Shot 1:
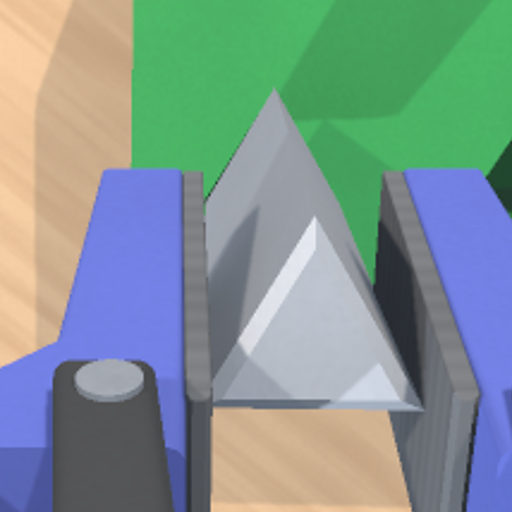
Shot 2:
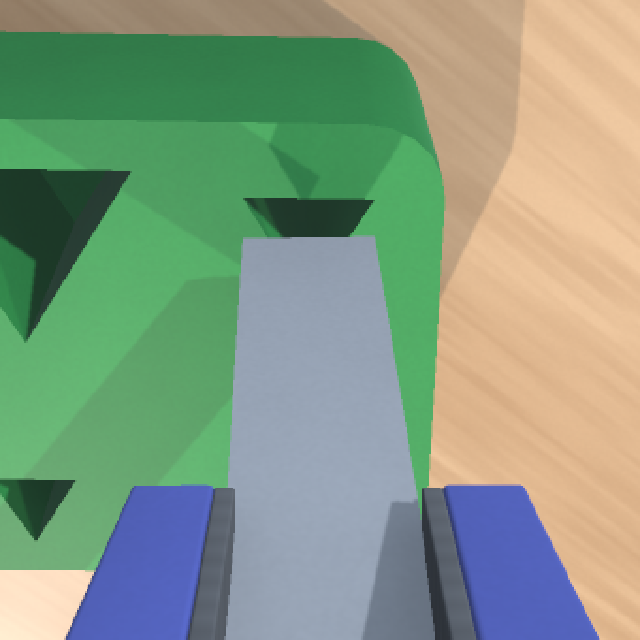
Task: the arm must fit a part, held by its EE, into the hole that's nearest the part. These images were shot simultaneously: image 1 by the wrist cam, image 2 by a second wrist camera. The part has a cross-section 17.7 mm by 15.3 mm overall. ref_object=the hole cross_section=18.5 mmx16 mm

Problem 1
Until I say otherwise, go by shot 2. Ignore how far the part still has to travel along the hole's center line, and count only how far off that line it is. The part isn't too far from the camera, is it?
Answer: Yes, it is.
